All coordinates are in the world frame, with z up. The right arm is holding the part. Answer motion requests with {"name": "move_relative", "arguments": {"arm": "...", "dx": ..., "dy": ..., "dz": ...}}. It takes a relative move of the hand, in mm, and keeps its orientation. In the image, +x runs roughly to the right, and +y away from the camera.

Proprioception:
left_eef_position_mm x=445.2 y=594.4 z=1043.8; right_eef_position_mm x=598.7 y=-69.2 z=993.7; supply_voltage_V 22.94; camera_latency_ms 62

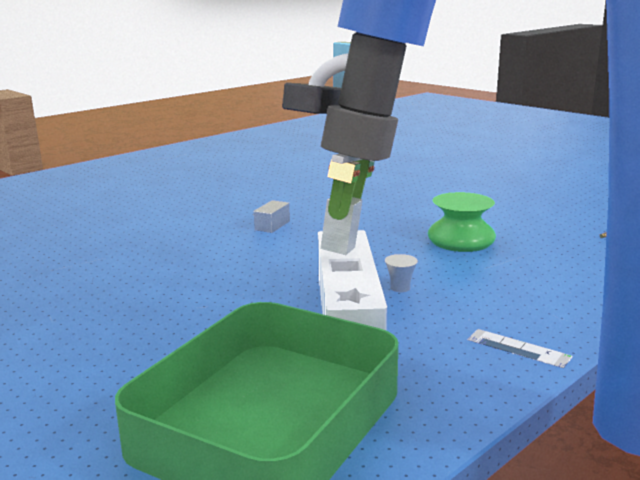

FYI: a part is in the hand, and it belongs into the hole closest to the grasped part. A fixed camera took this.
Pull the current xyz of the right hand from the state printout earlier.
x=598.7 y=-69.2 z=993.7
